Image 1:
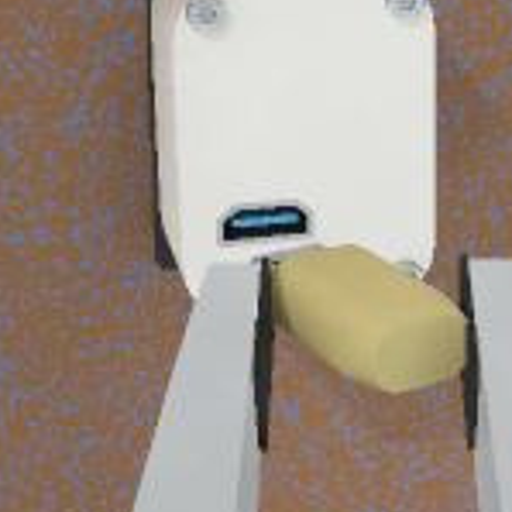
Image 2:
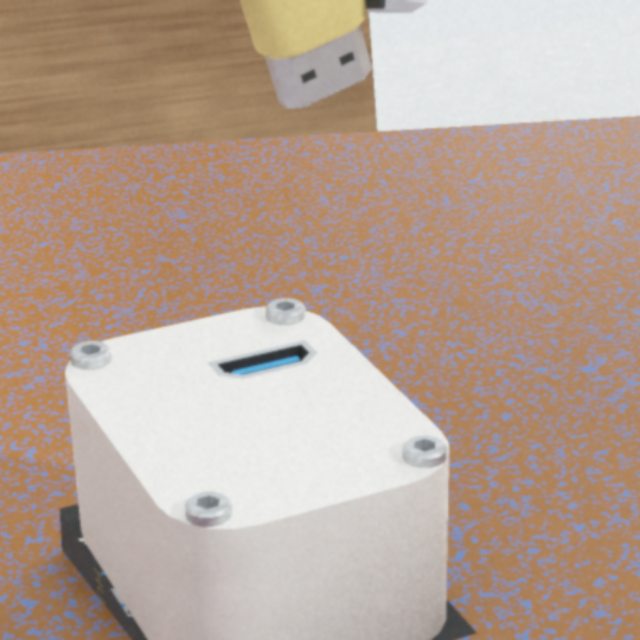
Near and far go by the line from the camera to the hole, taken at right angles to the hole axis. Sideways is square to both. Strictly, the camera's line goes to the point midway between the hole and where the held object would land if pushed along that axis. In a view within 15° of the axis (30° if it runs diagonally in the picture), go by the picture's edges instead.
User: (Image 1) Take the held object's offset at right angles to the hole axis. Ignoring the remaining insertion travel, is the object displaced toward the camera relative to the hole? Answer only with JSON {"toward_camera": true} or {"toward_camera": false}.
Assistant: {"toward_camera": true}
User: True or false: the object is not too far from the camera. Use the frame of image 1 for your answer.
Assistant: True
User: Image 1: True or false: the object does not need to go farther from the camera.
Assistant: False
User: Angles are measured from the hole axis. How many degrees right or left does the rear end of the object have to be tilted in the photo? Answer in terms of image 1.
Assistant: 14° left.
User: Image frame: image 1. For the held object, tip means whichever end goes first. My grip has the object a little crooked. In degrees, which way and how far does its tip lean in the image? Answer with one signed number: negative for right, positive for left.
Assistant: 14°
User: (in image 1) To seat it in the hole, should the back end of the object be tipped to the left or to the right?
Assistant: left
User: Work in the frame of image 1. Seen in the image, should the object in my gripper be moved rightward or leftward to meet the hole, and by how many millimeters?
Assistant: Rightward, 0.6 mm
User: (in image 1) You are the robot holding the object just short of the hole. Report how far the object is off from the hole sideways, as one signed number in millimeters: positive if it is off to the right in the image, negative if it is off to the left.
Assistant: -0.6 mm
